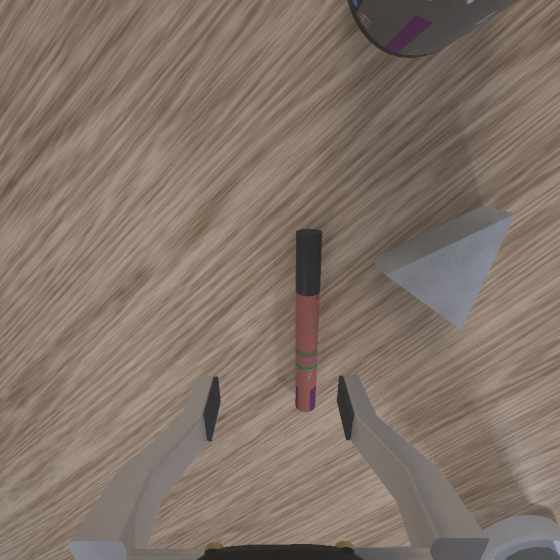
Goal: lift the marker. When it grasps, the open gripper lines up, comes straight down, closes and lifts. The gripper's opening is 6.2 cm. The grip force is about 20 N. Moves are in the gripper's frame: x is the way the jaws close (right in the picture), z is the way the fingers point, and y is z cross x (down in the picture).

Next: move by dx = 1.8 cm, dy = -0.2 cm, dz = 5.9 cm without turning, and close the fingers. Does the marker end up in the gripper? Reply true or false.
true

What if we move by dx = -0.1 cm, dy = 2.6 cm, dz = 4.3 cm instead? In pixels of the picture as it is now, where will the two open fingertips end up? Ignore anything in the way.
(232, 371) and (321, 370)

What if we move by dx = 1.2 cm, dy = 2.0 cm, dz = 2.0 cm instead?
(248, 389) and (348, 389)

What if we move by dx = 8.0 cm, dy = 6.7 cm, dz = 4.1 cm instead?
(344, 417) and (427, 416)
